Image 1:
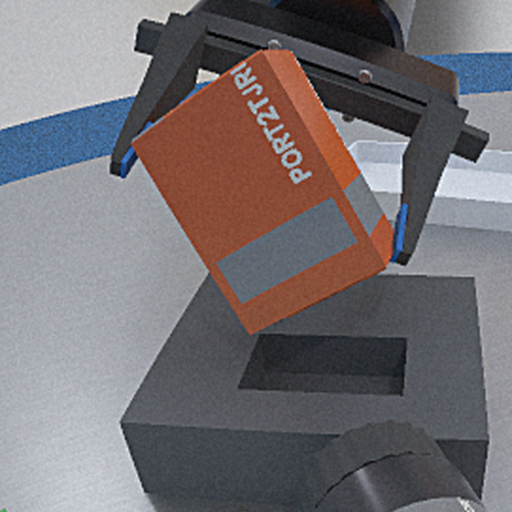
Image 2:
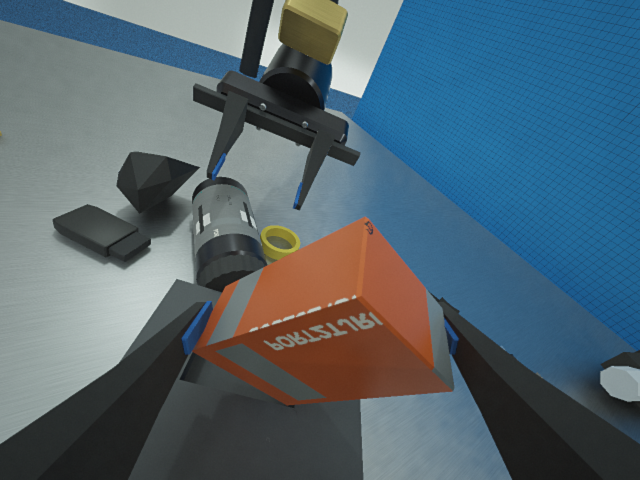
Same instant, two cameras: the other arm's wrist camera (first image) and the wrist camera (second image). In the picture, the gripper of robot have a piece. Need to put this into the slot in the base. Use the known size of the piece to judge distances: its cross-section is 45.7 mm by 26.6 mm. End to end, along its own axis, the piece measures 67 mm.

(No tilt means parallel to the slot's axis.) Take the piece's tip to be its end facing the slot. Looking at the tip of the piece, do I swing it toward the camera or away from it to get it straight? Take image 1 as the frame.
Away
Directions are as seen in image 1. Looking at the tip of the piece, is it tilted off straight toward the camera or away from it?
Toward
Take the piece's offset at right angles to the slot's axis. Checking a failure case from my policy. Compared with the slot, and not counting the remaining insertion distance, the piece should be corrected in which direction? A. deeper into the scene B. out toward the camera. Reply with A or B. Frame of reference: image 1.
B
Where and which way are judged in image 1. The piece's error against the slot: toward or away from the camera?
Away
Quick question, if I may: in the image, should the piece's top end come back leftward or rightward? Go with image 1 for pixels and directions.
It should come back 26.9° rightward.
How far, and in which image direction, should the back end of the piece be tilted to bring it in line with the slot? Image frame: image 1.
26.9° to the right
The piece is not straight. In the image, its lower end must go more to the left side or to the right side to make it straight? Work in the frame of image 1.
left
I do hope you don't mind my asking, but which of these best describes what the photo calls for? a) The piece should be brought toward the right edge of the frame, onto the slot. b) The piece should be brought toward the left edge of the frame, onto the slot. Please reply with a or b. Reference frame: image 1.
b
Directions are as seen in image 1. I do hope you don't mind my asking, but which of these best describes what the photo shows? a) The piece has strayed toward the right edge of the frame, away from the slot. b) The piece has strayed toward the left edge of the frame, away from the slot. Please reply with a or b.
a
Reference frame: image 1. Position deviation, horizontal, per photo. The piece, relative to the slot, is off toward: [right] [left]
Right
